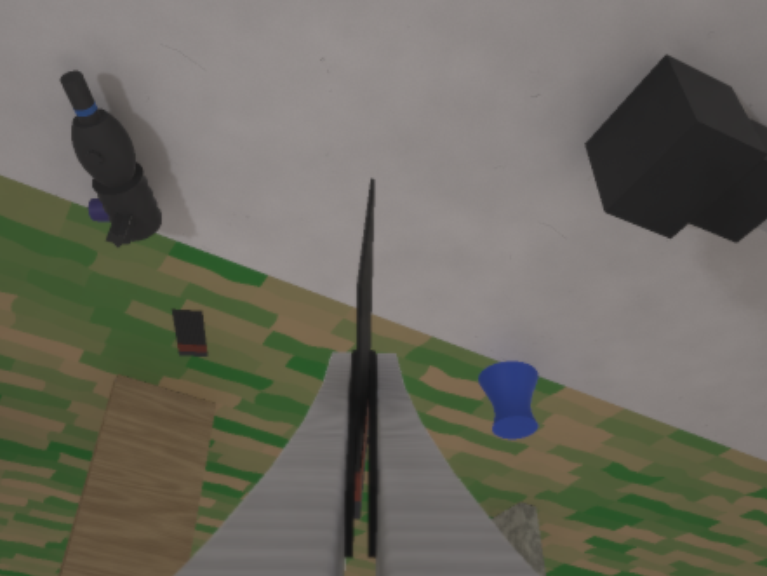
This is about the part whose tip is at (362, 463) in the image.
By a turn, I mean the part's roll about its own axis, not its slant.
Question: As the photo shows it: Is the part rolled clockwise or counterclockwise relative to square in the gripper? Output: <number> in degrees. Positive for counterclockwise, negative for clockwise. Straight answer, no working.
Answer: -4

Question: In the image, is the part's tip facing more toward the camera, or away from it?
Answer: Away
